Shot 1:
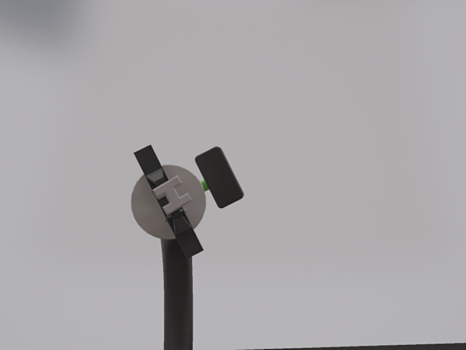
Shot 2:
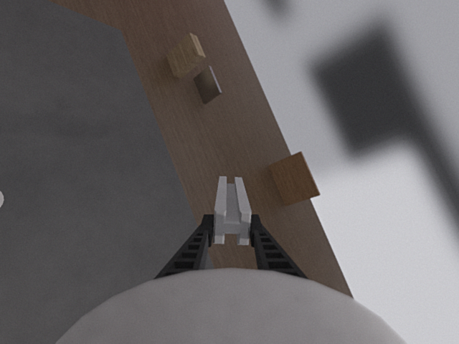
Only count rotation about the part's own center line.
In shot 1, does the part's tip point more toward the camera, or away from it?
Toward
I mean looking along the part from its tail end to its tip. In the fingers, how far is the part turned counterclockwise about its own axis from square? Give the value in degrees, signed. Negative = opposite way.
-4
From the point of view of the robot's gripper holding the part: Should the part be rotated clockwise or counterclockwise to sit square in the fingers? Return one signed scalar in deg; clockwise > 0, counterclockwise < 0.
-4
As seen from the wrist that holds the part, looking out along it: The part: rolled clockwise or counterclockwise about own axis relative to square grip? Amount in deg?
Clockwise, 4°
